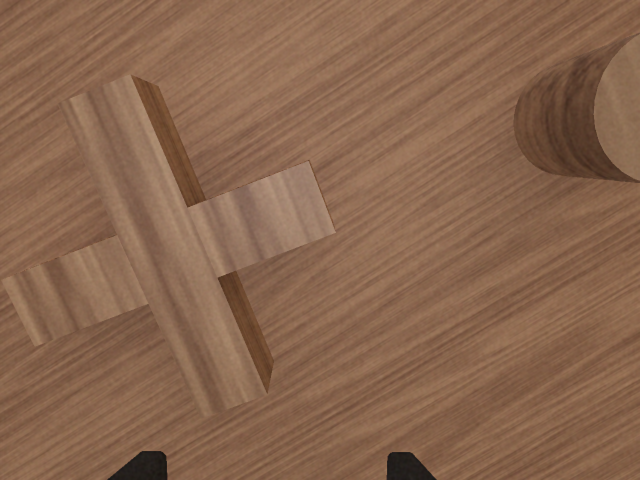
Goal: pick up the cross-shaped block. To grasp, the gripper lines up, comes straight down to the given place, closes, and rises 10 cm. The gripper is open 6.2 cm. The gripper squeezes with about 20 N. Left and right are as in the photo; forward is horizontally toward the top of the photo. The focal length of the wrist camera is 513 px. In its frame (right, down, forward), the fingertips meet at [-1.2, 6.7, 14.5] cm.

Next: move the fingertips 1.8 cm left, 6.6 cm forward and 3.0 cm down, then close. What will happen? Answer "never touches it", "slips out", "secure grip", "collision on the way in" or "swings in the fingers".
collision on the way in
